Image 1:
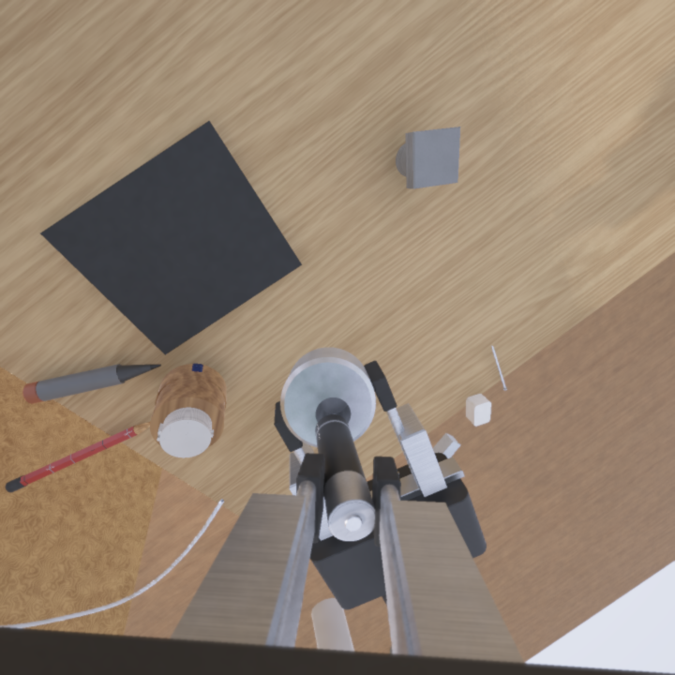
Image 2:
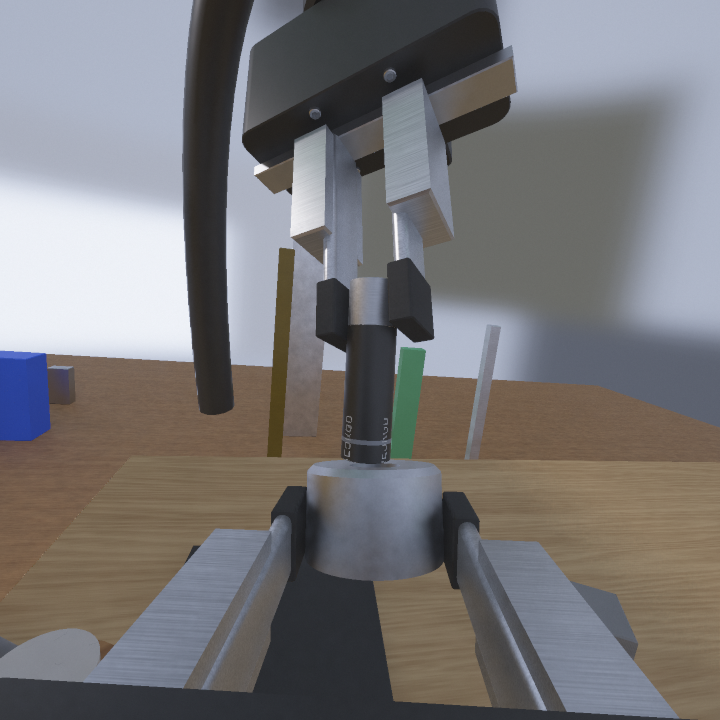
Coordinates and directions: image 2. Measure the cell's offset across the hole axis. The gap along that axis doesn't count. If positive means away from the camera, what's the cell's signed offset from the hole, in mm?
-6.3 mm

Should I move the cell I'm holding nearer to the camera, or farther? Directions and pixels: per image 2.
I should move it farther.

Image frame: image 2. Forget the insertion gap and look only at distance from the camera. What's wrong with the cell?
Too close to the camera.

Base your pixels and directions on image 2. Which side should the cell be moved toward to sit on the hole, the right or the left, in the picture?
right

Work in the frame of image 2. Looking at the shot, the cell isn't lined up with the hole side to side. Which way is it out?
Left

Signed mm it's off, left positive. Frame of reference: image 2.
3.6 mm

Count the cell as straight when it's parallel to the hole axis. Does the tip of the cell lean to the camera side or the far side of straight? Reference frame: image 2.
It leans to the far side, by 10°.

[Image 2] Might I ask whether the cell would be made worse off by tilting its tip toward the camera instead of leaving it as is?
No

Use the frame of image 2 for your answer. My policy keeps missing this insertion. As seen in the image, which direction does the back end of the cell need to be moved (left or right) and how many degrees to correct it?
Left, 3 degrees

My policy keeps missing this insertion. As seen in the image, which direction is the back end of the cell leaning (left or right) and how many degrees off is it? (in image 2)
Right, 3 degrees
